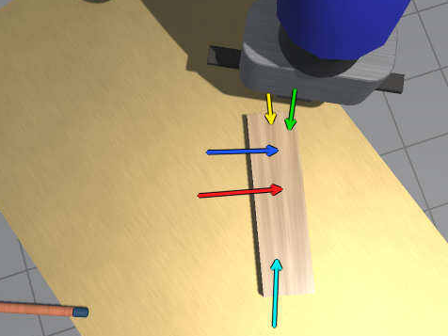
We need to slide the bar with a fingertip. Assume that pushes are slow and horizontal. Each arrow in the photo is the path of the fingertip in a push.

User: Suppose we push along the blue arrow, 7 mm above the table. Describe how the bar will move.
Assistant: It slides, and turns clockwise by about 25° (seen from above).
